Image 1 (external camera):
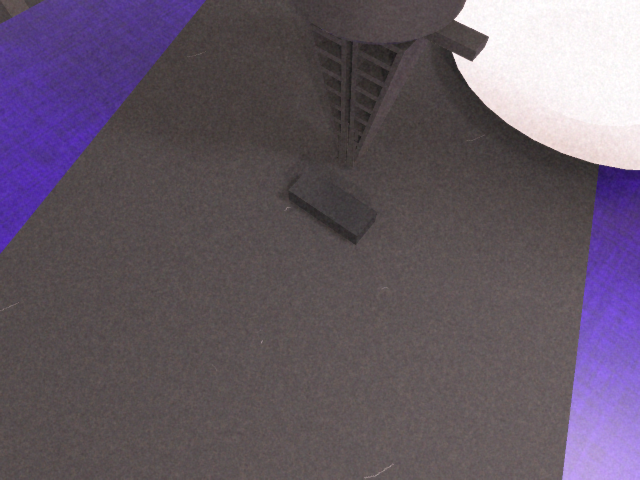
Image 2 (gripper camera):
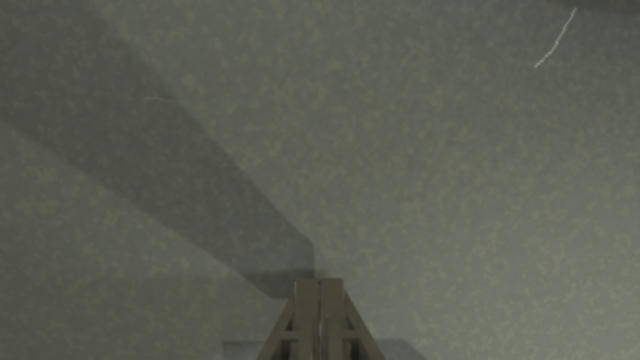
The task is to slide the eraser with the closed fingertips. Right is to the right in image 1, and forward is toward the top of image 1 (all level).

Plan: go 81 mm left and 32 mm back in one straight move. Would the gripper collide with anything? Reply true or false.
true
